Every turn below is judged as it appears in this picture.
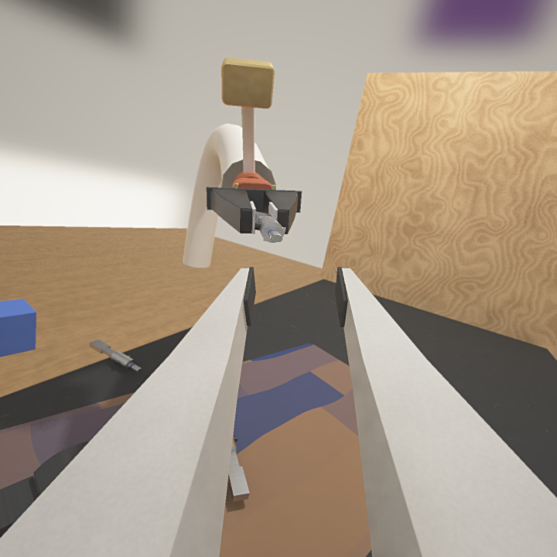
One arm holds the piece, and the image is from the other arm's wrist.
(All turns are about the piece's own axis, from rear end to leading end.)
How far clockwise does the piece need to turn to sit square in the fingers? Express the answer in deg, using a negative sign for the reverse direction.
-9
